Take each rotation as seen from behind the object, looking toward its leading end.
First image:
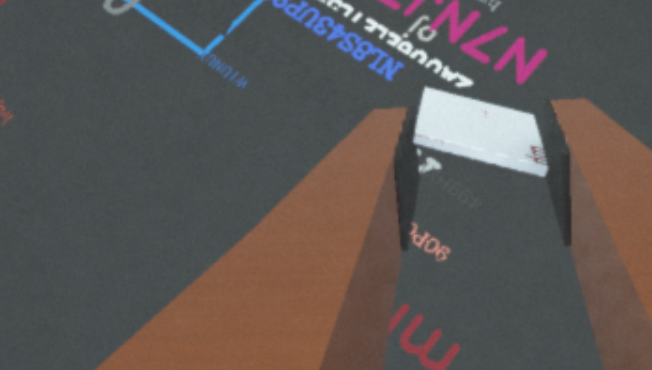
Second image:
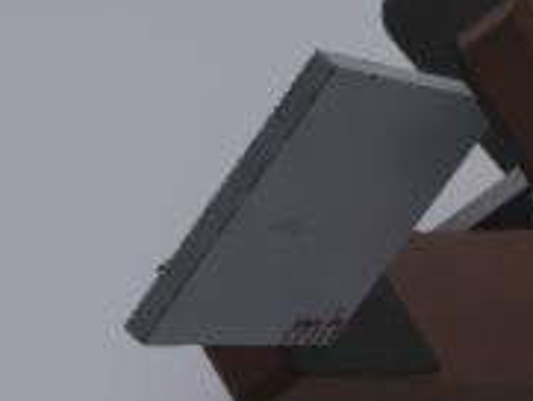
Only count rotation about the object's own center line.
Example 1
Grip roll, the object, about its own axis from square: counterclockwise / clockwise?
Clockwise

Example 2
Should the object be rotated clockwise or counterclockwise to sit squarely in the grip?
Counterclockwise

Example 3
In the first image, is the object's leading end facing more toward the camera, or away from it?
Away
